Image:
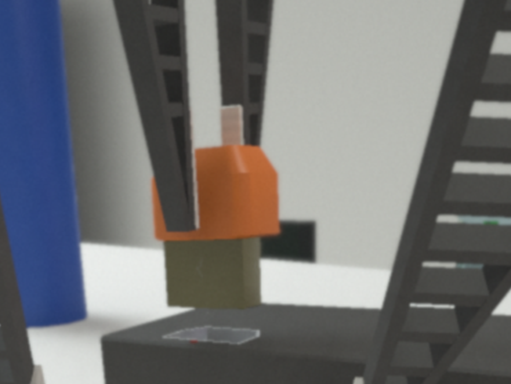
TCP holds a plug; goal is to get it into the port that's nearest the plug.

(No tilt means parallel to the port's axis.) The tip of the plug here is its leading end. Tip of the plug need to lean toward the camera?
No
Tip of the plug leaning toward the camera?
Yes
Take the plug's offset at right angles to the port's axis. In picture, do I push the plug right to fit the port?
No
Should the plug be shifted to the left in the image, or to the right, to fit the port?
It should be shifted to the left.
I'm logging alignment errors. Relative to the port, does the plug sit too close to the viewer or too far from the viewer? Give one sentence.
It sits too close to the viewer.
